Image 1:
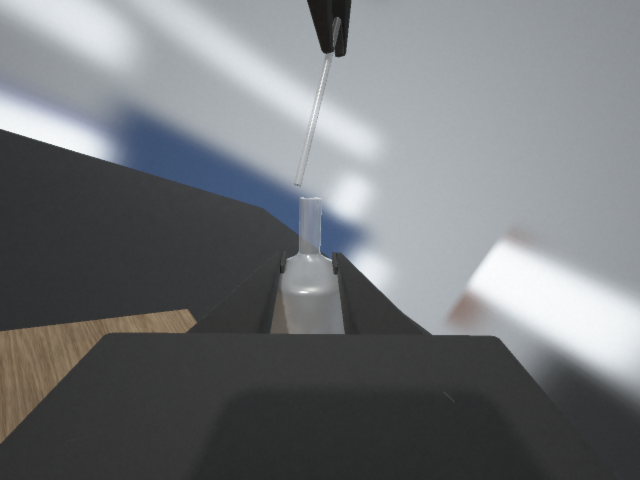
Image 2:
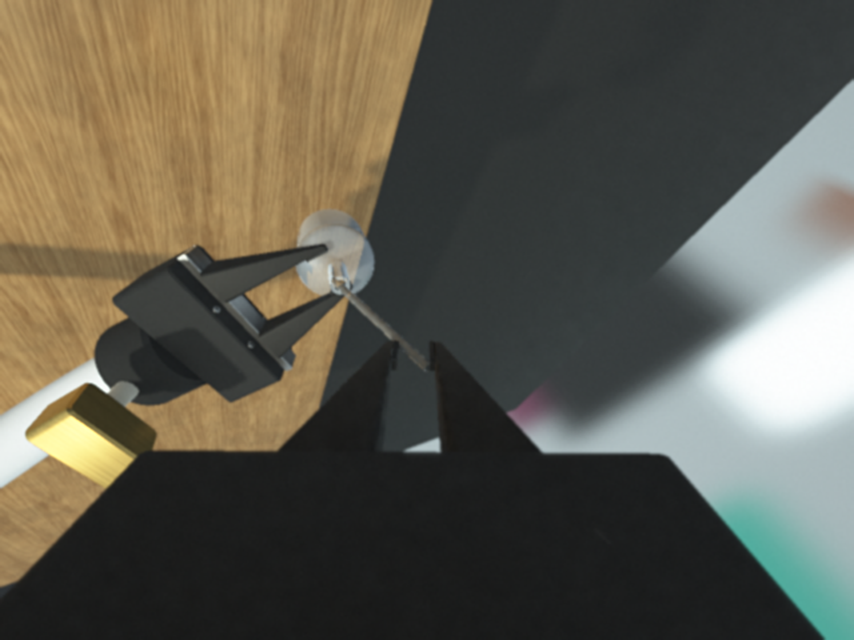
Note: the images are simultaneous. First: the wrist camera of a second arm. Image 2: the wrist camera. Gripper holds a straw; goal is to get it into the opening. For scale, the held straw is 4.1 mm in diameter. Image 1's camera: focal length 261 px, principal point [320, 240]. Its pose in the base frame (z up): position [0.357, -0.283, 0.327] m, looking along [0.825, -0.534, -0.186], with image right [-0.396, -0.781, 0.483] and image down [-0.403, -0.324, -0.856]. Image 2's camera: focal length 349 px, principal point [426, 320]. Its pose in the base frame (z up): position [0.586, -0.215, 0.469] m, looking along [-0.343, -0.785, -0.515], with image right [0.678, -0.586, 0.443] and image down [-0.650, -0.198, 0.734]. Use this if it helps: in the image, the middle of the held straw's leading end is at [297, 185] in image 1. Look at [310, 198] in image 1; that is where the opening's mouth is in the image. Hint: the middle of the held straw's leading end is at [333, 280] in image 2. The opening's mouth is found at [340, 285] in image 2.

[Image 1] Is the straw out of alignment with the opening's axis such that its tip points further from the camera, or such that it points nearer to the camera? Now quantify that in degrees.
Nearer, 15°

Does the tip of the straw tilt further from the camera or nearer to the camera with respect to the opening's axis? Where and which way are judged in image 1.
Nearer

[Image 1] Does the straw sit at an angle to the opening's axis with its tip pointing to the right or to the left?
Left

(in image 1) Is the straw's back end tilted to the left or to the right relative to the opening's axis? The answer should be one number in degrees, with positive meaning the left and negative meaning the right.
-12

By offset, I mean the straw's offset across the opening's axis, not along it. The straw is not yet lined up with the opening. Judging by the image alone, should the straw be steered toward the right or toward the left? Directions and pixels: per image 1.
Toward the right

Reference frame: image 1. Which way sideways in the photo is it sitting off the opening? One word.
left

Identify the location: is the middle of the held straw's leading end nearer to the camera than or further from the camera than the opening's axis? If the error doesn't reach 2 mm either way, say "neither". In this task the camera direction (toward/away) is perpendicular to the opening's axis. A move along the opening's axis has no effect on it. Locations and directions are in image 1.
neither

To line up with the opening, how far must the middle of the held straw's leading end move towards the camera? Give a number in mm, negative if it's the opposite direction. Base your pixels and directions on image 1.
-0.3
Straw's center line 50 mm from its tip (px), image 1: [318, 98]
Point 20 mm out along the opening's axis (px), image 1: [311, 160]
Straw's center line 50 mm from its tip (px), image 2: [373, 317]
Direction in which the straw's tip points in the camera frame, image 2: [-0.58, -0.44, 0.68]
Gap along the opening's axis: 6.9 mm
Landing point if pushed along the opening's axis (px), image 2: [333, 276]
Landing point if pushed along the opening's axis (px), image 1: [297, 197]

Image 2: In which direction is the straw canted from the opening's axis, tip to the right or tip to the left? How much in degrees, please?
Left, 19°

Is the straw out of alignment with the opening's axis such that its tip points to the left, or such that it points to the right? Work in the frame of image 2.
Left

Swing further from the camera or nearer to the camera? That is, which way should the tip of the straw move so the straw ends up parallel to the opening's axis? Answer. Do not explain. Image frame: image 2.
Further

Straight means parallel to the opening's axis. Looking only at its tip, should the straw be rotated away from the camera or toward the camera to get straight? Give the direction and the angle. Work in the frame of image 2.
Away from the camera, 5°
